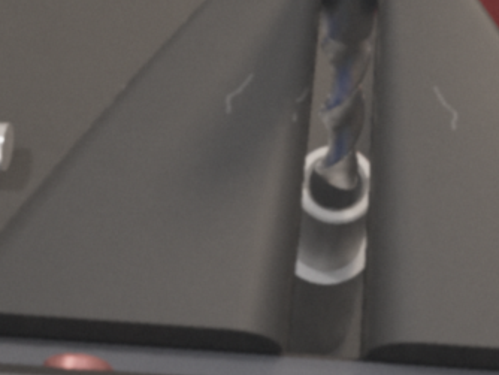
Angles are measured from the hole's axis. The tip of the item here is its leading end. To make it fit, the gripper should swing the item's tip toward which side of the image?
Left
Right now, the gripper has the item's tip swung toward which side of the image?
Right
